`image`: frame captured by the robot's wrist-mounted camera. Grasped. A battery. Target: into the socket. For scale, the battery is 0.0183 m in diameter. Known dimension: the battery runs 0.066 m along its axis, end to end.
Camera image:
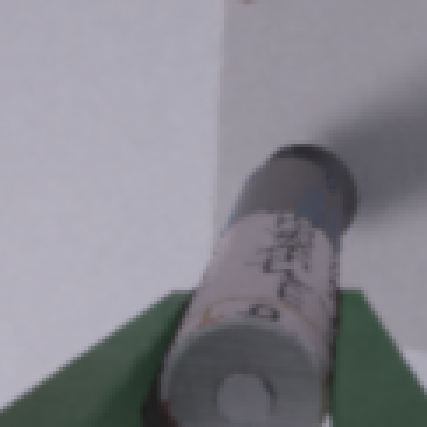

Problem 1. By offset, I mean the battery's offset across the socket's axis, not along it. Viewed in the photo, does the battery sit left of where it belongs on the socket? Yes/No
Yes

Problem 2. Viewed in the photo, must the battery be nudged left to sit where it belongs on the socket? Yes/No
No

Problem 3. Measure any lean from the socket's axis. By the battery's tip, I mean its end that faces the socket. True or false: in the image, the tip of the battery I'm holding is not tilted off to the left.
False

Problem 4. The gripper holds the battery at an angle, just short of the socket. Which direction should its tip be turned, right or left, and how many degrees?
Right, 16 degrees

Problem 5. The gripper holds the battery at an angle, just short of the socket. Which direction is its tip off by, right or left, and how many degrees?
Left, 16 degrees
